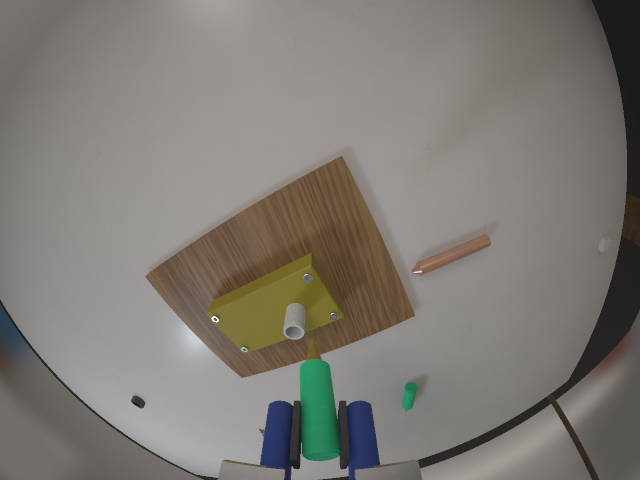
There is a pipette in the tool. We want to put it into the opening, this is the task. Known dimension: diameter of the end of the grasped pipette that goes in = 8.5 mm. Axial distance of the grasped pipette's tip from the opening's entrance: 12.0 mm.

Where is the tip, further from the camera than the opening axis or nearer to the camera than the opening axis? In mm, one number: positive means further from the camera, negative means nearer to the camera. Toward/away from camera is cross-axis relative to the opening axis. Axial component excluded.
-7.5

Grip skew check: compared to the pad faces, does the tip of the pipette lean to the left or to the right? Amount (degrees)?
4 deg left

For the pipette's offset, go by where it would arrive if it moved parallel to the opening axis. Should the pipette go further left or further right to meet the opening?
left

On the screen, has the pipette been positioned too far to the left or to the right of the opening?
It has been positioned too far to the right.

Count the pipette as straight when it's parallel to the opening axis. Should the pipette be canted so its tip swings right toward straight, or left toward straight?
Right

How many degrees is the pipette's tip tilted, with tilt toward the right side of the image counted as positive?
-3°

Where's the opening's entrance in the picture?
(293, 332)

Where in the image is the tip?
(312, 339)

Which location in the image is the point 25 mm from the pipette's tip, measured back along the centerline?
(315, 381)

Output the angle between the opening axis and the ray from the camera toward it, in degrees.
45

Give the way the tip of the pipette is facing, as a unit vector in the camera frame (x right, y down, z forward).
[-0.07, -0.40, 0.91]

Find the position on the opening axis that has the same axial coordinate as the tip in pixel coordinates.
(292, 348)

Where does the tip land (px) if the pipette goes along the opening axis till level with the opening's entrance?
(312, 323)
